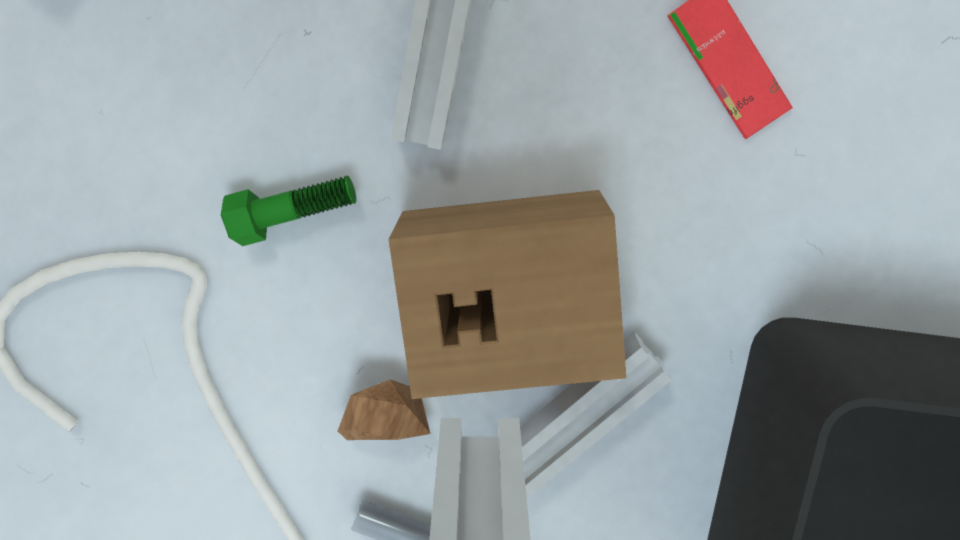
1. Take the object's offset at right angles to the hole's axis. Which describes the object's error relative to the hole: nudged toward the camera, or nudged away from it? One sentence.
It's nudged toward the camera.
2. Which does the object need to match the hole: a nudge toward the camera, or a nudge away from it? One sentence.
It needs a nudge away from the camera.
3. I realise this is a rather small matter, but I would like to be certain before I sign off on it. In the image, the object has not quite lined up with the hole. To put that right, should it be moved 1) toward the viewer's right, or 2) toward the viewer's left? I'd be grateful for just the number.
2
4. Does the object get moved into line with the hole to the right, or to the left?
left
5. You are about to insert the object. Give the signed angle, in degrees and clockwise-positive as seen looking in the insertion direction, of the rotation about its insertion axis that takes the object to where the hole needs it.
-7°
